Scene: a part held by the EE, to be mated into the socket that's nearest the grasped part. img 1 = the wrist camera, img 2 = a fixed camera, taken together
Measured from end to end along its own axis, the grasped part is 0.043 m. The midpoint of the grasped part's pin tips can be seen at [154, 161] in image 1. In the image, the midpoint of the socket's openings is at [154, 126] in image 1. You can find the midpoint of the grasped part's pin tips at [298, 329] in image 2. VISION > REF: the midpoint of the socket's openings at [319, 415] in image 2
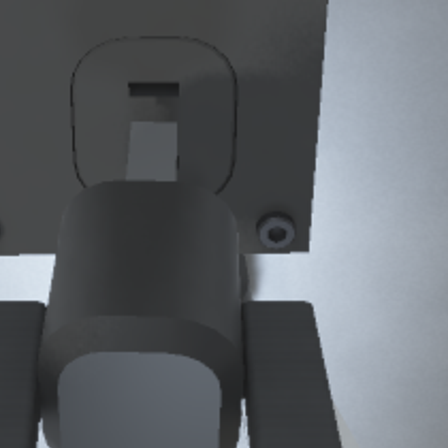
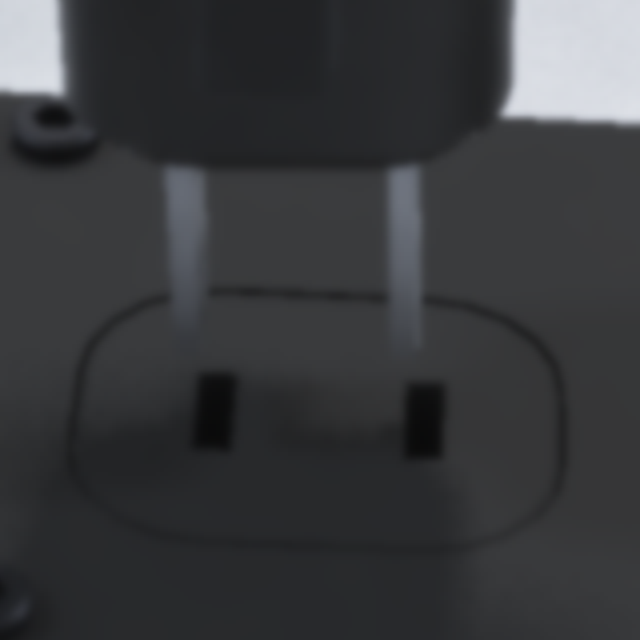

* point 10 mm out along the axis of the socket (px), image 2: [325, 286]
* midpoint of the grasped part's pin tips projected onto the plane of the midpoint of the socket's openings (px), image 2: [295, 414]
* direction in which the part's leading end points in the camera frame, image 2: [-0.02, 0.85, 0.53]
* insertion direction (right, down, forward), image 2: [-0.08, 0.82, 0.56]
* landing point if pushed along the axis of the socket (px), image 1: [153, 135]

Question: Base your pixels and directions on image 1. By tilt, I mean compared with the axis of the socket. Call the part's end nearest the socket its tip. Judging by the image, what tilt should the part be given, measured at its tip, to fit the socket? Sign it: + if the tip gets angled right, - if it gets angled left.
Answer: -2.7°

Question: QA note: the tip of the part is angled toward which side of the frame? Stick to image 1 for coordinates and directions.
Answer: Right

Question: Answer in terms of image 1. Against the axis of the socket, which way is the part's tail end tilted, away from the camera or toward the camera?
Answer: away

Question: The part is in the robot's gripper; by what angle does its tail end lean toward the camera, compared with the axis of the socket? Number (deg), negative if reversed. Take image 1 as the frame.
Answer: -3.1

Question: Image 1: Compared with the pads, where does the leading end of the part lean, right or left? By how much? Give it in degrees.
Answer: right, 2.6 deg

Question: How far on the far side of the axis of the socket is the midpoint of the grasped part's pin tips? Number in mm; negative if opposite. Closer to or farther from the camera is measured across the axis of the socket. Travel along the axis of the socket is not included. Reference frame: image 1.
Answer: 1

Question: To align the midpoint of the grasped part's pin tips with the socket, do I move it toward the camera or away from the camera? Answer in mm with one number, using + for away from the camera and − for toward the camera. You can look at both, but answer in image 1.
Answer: -1
